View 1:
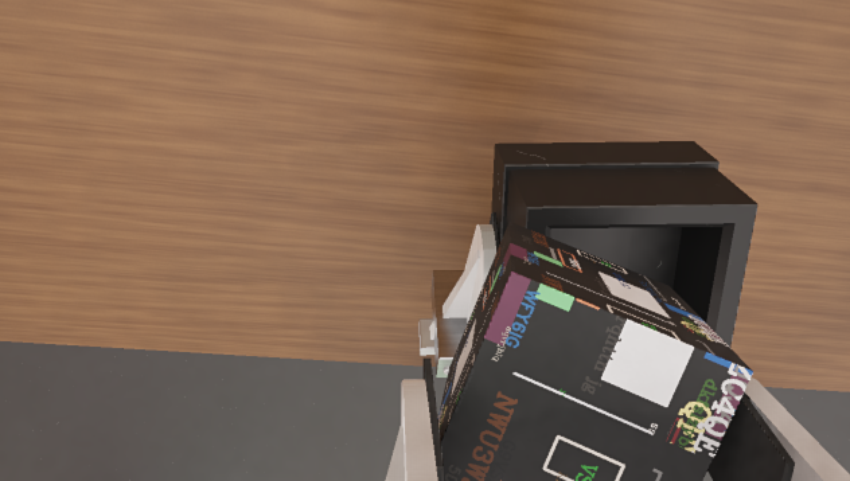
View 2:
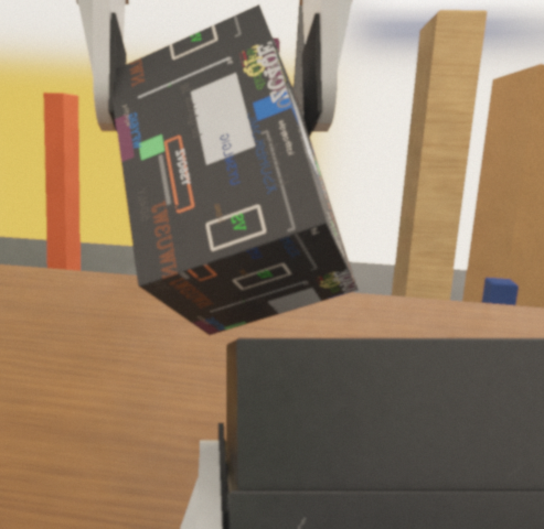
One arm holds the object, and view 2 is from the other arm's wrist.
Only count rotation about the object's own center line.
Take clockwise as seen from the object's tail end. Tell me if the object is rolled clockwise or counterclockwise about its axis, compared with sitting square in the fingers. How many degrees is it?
22° clockwise
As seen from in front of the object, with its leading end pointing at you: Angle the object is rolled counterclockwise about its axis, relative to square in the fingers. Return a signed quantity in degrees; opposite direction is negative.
22
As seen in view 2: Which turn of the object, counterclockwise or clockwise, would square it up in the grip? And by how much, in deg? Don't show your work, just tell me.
22° clockwise
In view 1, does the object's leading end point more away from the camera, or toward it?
Away
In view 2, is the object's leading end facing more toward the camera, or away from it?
Toward
